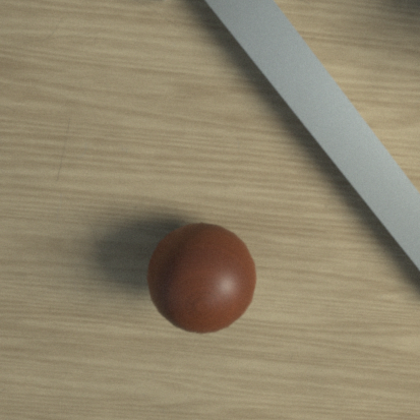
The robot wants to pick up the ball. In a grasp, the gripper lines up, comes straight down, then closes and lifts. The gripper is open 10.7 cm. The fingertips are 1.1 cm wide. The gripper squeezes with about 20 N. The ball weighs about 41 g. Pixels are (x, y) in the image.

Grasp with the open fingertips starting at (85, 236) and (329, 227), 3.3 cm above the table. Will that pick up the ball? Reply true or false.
false
